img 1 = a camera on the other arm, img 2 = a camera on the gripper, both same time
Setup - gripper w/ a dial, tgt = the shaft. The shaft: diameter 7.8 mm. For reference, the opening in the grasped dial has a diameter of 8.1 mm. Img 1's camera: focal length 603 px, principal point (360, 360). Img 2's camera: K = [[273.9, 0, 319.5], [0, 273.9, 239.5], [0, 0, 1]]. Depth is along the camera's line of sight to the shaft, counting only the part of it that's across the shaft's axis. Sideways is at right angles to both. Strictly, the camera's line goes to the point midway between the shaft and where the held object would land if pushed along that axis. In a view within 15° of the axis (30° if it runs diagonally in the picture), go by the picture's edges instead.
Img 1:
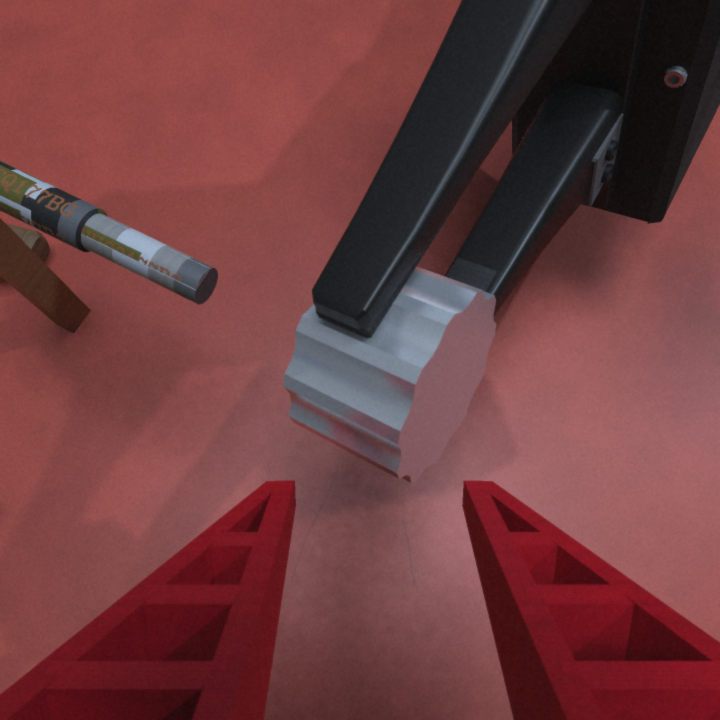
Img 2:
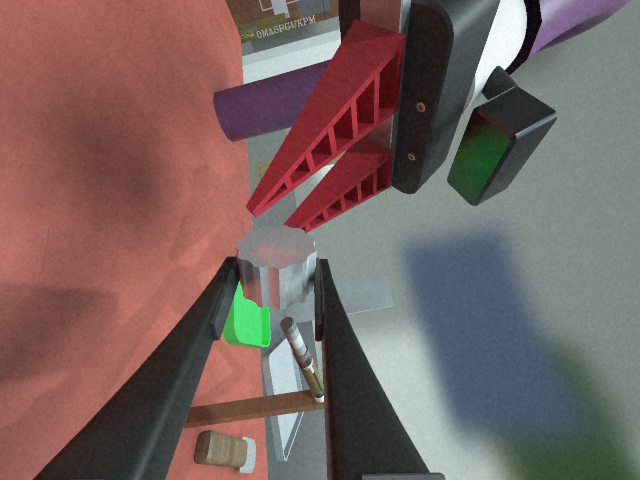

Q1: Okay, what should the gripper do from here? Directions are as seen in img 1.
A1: Swing the dial's tail end 16 deg farther from the camera, pivoting on its leading end. Shift the dial 2.0 mm down in the image and 4.3 mm farther from the camera. Then slide it straight on.
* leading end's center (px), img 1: (345, 342)
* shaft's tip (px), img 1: (206, 286)
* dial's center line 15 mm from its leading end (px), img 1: (416, 373)
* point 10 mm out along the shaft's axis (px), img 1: (250, 307)
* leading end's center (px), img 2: (278, 282)
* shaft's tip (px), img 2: (287, 322)
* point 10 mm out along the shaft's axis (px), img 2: (281, 310)
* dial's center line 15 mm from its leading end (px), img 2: (277, 256)
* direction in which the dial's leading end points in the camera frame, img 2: [-0.05, 0.85, 0.53]
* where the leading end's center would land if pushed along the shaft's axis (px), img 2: (295, 322)
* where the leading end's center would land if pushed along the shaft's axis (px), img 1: (202, 272)
